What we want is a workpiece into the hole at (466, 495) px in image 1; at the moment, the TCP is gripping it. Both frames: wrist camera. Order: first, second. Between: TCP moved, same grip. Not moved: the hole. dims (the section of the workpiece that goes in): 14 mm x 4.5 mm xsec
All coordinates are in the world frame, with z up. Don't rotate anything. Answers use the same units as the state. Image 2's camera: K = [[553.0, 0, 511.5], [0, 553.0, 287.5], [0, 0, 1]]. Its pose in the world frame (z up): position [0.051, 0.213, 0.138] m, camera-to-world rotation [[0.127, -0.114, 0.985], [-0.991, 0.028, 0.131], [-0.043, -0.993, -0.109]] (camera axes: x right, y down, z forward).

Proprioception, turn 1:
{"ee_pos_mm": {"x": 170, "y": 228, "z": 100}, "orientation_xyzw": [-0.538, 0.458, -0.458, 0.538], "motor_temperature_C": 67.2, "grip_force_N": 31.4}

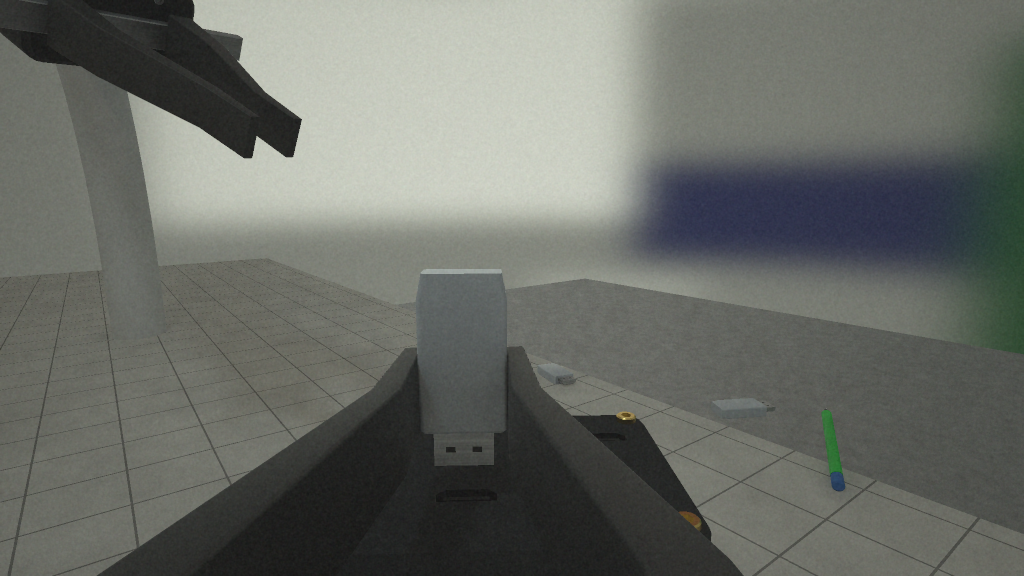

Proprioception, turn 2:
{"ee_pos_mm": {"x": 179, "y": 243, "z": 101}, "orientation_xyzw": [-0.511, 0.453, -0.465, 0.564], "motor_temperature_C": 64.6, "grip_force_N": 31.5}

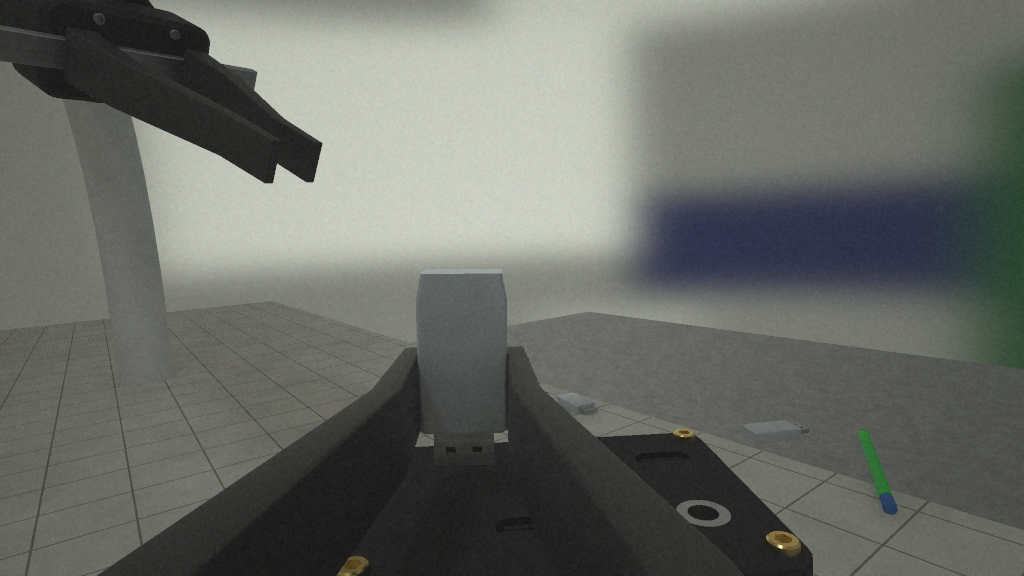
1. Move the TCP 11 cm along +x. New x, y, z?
{"x": 289, "y": 243, "z": 101}
